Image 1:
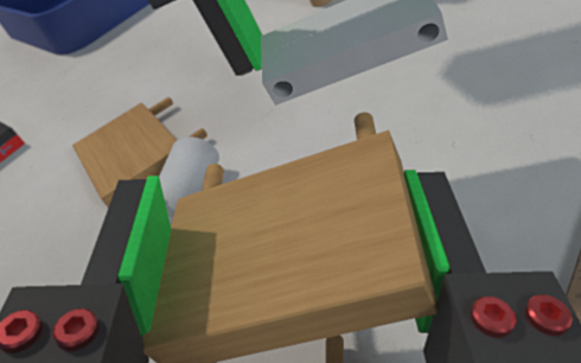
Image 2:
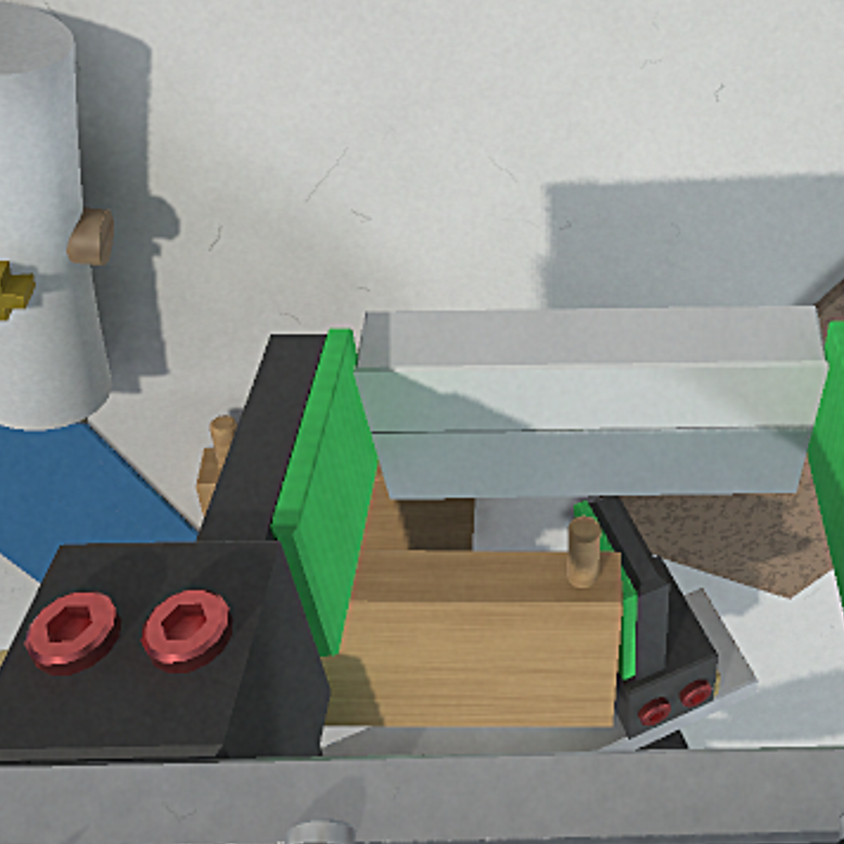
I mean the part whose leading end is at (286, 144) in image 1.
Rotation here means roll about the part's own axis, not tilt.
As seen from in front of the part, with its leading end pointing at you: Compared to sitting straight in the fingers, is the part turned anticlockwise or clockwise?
Clockwise
